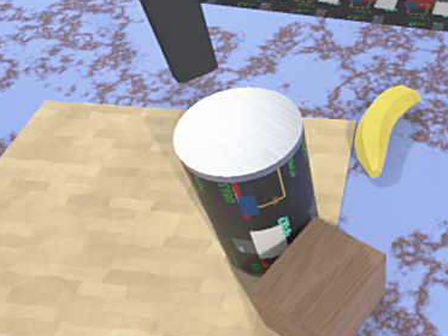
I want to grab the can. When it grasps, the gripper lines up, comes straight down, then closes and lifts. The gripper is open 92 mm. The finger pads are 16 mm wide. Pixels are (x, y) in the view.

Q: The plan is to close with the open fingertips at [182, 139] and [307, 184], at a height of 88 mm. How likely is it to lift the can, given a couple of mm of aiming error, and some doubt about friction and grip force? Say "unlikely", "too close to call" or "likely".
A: likely
